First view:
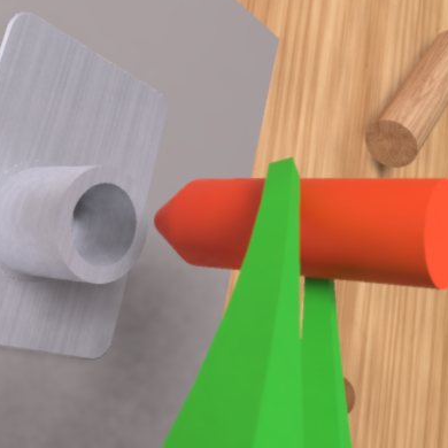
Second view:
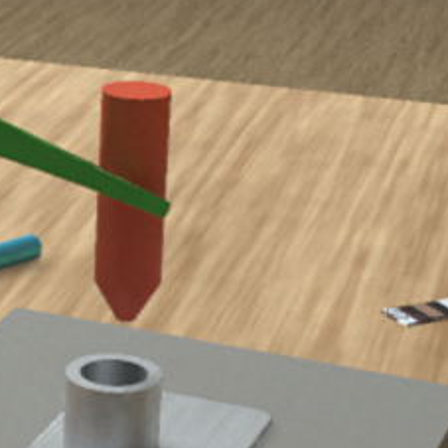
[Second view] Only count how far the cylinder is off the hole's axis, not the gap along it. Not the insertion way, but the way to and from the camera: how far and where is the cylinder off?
1.5 mm too far from the camera
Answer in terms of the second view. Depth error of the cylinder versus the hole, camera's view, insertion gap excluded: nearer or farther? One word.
farther
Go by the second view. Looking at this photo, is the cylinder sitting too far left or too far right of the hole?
It's sitting too far right.
